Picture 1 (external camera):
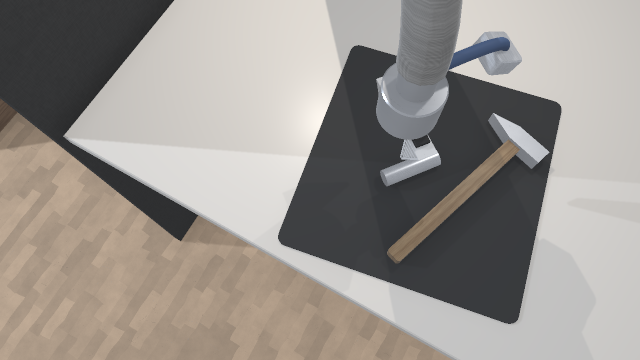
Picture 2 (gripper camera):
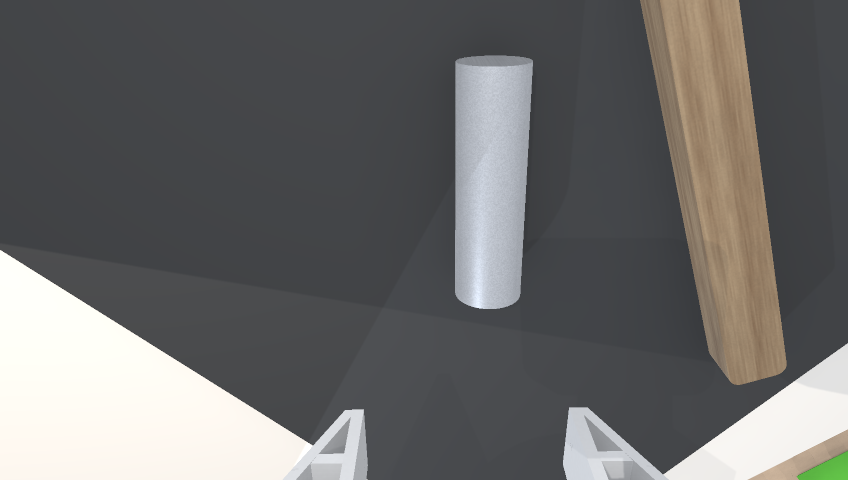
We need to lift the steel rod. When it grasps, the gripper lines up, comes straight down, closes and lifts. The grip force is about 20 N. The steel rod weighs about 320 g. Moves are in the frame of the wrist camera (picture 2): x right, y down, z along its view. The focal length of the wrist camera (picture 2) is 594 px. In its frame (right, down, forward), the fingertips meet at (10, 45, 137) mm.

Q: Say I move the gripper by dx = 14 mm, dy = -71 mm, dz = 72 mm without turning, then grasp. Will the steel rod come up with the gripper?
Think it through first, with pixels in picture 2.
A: Open fingertips: (424, 169) and (555, 167)
Their height above the table: 11 mm
Way in: clear.
The fingers overlap it by 13 mm from their tips.
Width at the pads: 24 mm
Once gripped, the pads press on it head-on.
Weight: about 320 g
Center of mass: (490, 186), 6 mm horizontally from the middle of where it's gripped
The pads can hold that.
Answer: Yes

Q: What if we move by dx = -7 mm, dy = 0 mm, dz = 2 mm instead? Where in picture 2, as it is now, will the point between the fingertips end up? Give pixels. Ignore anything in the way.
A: (434, 433)

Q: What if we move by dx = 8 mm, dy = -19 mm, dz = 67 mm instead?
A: (475, 316)

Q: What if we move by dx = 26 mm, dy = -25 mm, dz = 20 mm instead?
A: (559, 317)

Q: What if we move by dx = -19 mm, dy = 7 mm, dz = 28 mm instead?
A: (391, 427)

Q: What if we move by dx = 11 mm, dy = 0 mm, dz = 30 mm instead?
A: (498, 401)

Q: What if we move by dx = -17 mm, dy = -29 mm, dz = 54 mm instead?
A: (401, 290)

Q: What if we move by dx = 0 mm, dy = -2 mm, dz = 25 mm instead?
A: (459, 398)
